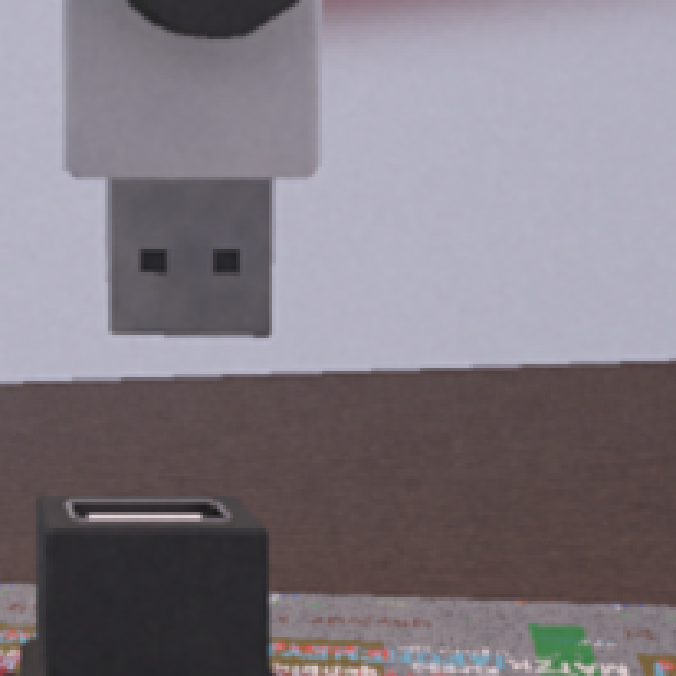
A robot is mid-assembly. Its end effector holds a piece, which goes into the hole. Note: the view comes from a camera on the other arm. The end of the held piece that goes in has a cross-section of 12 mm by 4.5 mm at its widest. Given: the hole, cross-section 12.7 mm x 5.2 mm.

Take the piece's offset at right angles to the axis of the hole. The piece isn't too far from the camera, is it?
No, it isn't.

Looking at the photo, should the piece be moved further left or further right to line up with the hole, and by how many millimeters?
Further left, 3.4 mm

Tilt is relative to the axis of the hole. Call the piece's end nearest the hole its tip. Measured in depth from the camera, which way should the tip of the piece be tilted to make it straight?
Toward the camera
